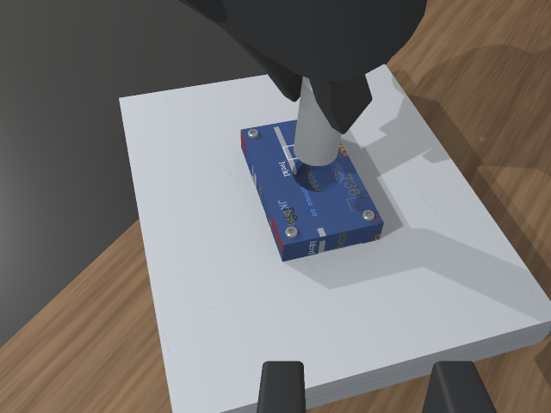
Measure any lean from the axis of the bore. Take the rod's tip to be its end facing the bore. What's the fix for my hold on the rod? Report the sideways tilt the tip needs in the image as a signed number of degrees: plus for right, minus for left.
3°

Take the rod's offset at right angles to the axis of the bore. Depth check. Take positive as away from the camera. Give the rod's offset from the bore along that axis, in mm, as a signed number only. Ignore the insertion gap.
-3.1

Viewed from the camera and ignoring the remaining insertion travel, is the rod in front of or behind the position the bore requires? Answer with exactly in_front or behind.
in_front

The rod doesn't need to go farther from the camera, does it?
Yes, it does.

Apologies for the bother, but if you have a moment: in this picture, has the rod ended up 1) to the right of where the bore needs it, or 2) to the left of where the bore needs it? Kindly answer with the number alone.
2

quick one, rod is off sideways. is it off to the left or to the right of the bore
to the left
